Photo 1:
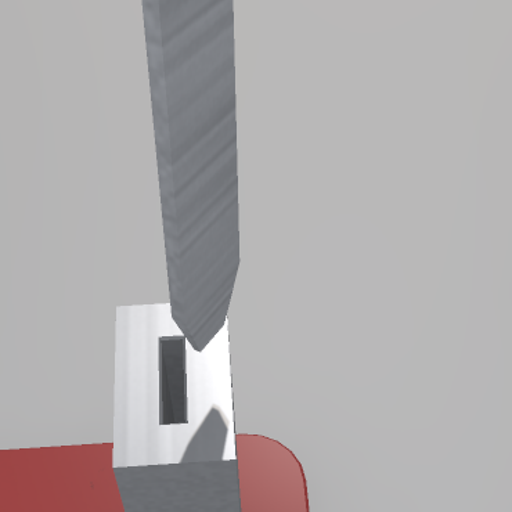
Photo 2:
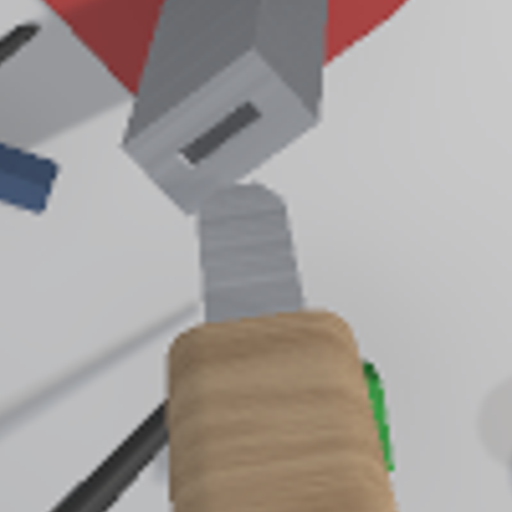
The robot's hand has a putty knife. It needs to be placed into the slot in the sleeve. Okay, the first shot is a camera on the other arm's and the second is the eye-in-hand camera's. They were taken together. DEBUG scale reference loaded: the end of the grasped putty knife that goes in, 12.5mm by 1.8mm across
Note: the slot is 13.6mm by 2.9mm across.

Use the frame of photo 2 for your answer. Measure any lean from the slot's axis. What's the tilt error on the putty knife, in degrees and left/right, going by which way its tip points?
6° left

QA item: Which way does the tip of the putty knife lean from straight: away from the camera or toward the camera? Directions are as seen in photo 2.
The tip leans 5° away from the camera.

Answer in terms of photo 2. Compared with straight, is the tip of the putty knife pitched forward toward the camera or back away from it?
The tip is pitched back away from the camera.

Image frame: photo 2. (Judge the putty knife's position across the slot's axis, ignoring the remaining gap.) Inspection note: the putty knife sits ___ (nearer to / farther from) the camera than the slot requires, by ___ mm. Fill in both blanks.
Farther from, 4 mm

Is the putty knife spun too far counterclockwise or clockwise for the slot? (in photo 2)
Clockwise

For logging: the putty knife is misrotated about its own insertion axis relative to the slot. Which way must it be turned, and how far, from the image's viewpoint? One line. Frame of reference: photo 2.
counterclockwise 33 degrees

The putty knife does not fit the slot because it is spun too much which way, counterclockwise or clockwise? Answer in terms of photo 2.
clockwise

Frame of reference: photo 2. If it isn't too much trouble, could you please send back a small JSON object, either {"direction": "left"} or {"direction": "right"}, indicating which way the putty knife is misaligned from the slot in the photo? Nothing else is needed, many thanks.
{"direction": "right"}
